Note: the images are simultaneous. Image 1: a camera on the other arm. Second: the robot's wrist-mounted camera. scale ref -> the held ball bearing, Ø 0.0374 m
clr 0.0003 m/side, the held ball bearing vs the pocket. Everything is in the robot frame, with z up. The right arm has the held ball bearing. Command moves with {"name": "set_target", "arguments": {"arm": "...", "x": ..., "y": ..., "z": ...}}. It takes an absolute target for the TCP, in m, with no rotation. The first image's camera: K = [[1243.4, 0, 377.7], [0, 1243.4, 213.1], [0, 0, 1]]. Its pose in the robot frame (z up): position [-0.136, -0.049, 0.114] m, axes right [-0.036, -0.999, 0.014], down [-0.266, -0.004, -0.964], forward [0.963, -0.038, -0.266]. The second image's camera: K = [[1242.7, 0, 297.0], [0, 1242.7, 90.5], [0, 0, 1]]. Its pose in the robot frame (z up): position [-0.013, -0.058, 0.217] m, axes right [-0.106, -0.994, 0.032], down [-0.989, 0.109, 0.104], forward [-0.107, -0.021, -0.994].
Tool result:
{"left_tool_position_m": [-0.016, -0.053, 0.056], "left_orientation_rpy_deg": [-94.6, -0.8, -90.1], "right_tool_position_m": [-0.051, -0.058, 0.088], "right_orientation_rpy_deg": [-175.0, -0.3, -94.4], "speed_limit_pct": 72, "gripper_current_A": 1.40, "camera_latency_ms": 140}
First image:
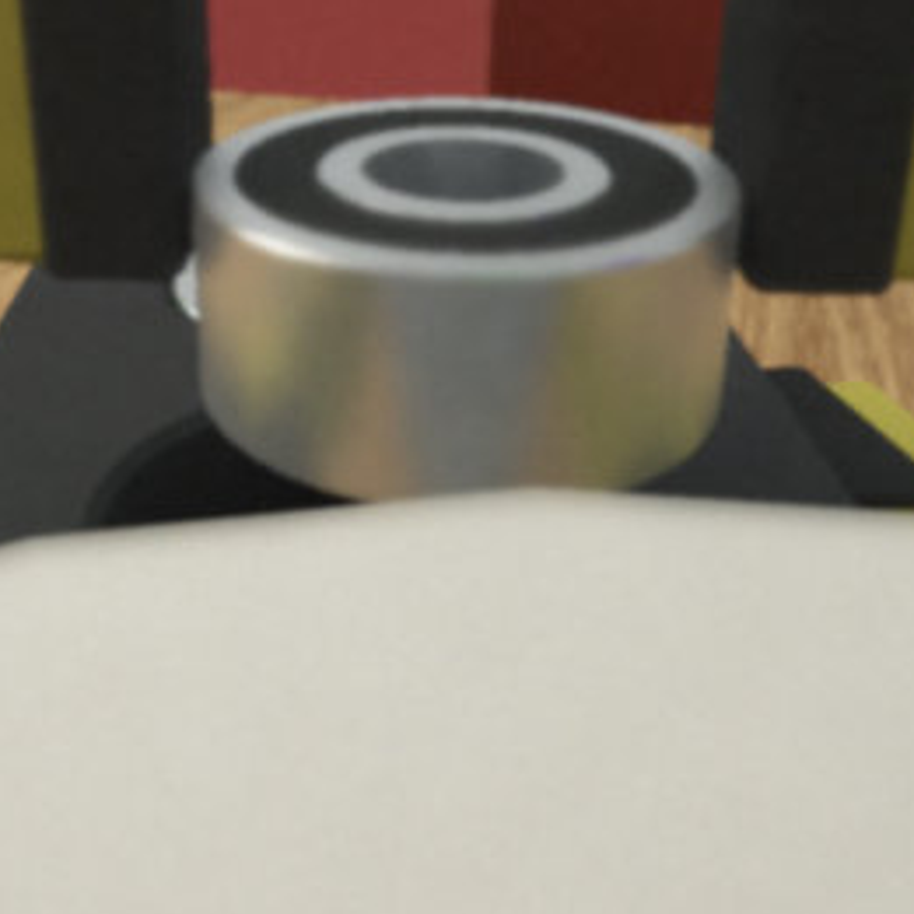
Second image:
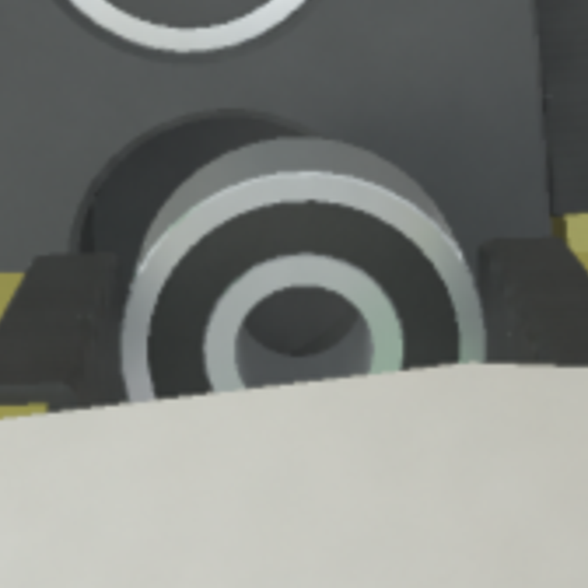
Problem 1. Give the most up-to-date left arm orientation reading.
[-94.6, -0.8, -90.1]
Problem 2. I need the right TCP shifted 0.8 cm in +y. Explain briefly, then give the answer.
Now at [-0.051, -0.058, 0.088]
Move by [0.000, 0.008, 0.000]
x: -0.051 + 0.000 = -0.051
y: -0.058 + 0.008 = -0.050
z: 0.088 + 0.000 = 0.088
Answer: {"name": "set_target", "arguments": {"arm": "right", "x": -0.051, "y": -0.050, "z": 0.088}}
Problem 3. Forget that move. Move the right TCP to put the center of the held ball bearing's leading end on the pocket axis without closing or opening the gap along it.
{"name": "set_target", "arguments": {"arm": "right", "x": -0.051, "y": -0.050, "z": 0.088}}
